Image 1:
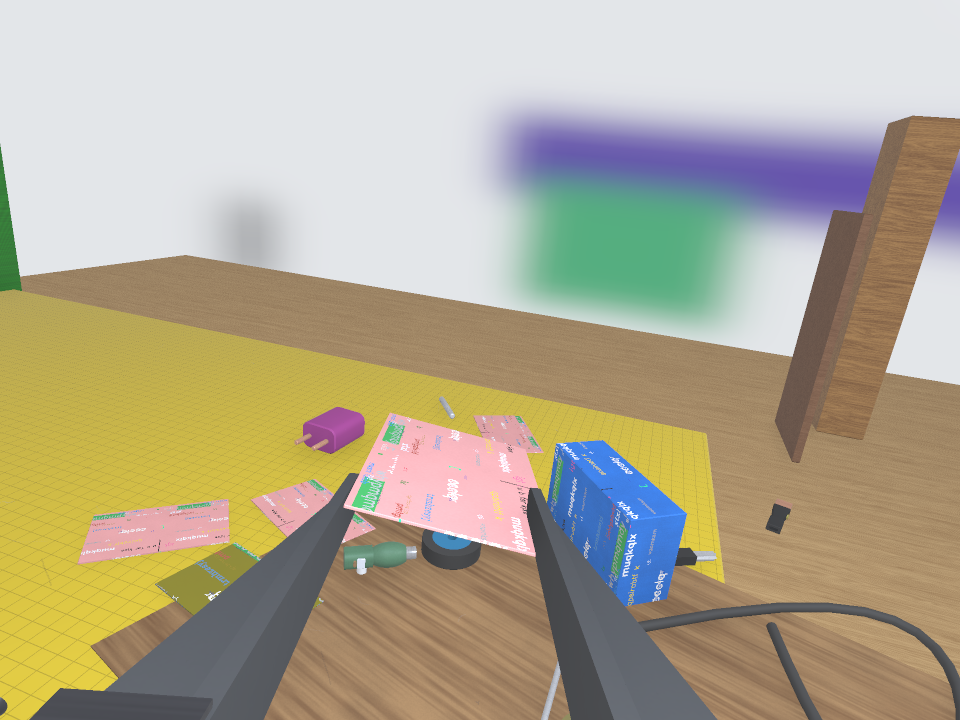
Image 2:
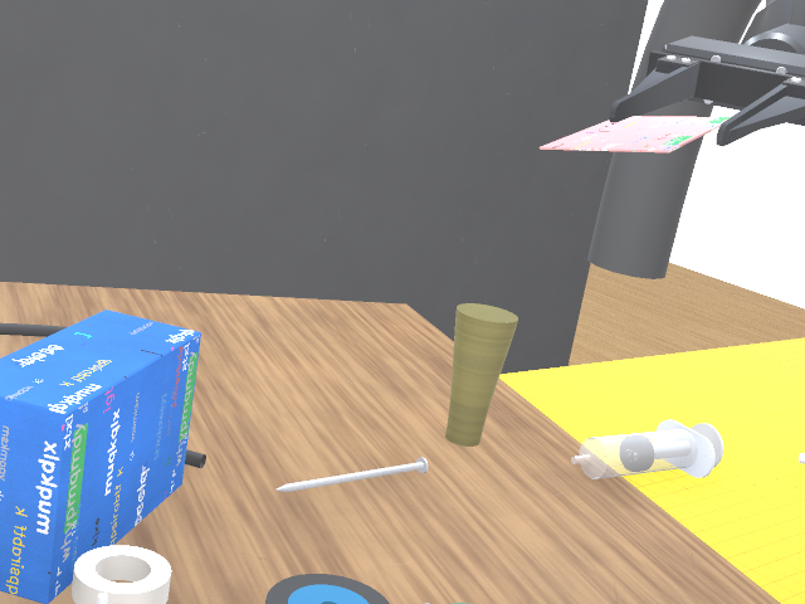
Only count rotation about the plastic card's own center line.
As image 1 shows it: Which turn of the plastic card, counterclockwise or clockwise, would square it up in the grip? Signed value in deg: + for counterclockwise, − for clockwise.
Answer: 11

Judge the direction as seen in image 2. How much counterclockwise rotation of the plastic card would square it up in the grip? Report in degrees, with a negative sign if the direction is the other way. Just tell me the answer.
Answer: -11

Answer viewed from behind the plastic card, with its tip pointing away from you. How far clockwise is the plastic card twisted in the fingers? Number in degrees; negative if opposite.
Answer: 11
